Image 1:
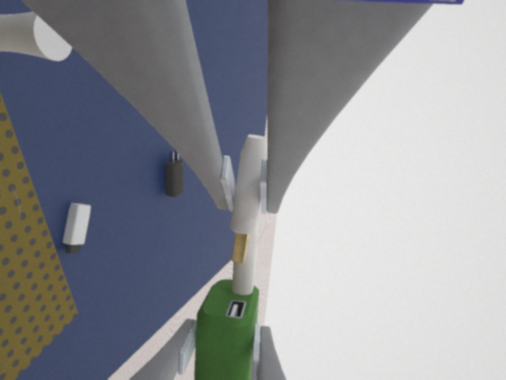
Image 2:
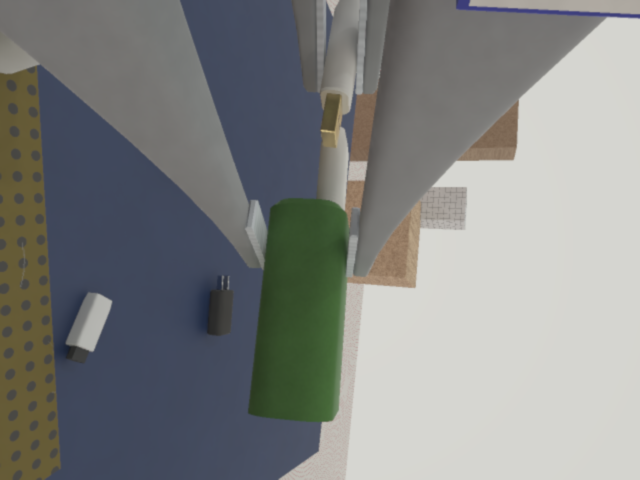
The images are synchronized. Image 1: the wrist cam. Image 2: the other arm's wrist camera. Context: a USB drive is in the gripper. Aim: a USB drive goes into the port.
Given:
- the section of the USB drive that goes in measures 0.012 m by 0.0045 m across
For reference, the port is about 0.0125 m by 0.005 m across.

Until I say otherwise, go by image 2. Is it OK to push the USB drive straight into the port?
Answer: Not yet. Tilt the USB drive's tail end 5° to the left and 4° further from the camera, pivoting on its tip. Turn it 2° clockwise, as seen from its tail end. Then push it straight in.
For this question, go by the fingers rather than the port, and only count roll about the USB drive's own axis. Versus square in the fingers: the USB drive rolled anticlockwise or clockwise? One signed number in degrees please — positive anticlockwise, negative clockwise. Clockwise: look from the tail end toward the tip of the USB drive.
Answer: 0
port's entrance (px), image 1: (236, 308)
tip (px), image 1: (239, 256)
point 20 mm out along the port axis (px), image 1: (239, 259)
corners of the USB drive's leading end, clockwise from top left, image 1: (235, 249), (246, 251), (243, 263), (231, 261)
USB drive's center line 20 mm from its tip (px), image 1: (246, 206)
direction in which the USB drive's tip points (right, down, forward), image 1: [-0.15, 0.96, 0.24]
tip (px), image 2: (328, 139)
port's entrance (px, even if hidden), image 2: (323, 207)
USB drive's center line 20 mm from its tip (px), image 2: (339, 78)
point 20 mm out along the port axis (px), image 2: (328, 144)
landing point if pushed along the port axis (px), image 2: (323, 207)
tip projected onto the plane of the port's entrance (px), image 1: (236, 308)
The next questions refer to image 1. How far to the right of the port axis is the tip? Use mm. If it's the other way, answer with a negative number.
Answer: 0
